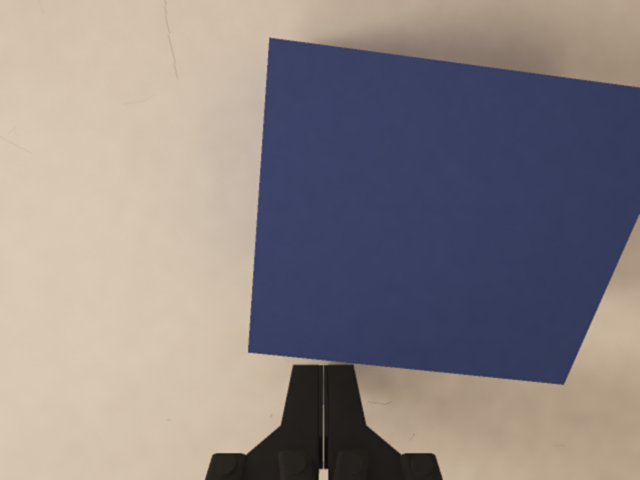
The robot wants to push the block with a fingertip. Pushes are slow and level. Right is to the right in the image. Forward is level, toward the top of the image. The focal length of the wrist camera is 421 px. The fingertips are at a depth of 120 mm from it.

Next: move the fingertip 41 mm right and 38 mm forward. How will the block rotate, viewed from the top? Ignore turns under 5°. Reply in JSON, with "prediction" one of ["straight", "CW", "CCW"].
{"prediction": "CCW"}
